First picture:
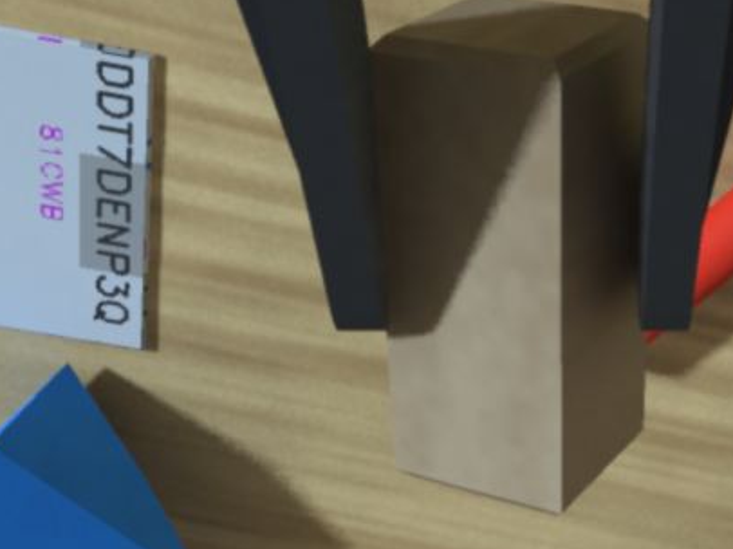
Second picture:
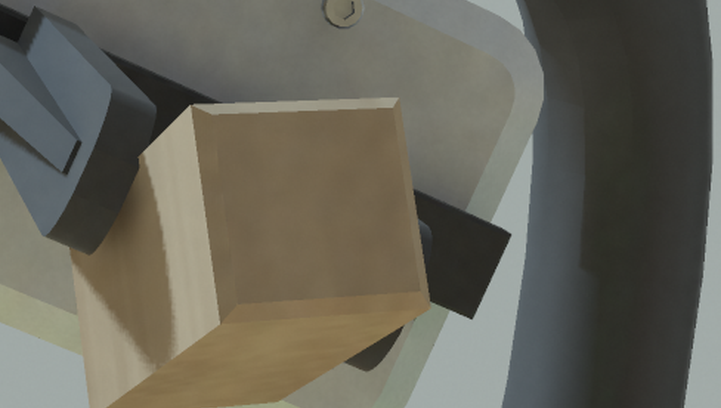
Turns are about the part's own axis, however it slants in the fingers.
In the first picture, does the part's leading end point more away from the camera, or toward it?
away
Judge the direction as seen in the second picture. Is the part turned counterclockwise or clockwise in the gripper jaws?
counterclockwise
